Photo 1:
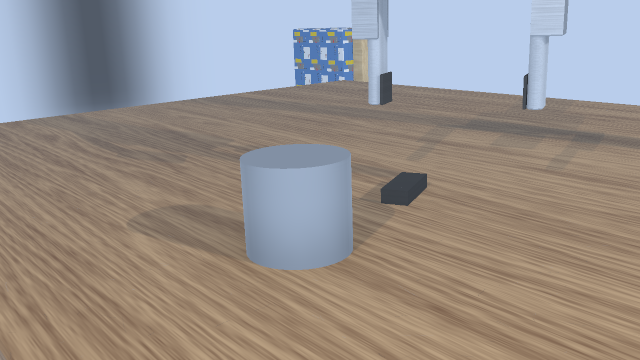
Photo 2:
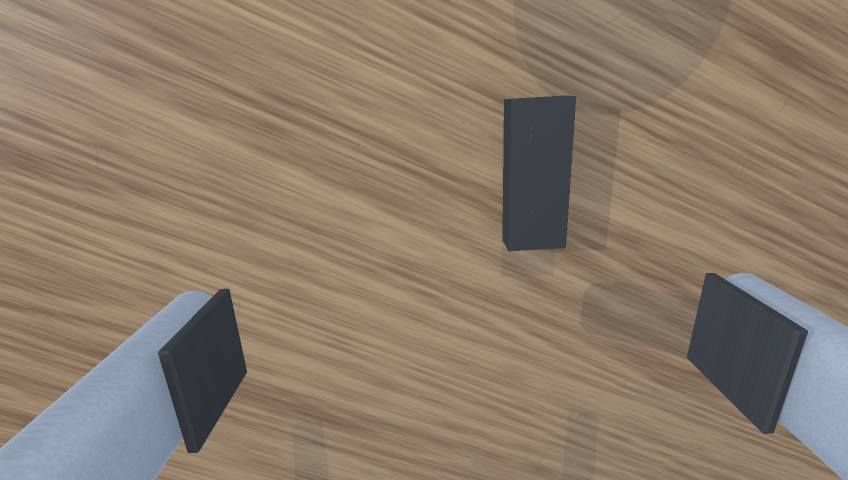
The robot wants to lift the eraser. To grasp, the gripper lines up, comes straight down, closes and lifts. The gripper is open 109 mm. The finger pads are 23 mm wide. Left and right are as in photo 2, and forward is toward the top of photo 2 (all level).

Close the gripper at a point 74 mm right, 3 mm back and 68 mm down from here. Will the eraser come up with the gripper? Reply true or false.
false
